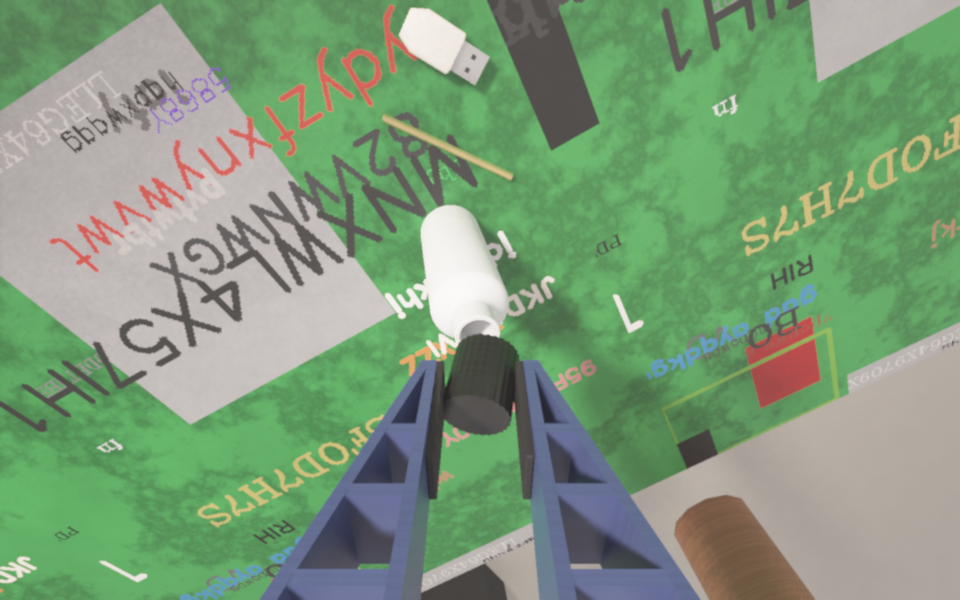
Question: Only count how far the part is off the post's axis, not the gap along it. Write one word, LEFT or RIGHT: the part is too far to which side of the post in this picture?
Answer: RIGHT
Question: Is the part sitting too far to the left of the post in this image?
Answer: No
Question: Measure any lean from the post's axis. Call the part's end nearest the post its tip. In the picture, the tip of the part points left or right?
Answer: right
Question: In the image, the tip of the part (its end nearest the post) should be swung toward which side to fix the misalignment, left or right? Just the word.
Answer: left
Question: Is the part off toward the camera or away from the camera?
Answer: away from the camera
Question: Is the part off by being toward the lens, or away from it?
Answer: Away from the lens, 3.5 mm.
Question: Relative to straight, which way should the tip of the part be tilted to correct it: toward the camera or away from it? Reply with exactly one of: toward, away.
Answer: away
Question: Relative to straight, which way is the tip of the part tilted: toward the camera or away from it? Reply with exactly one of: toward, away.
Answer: toward
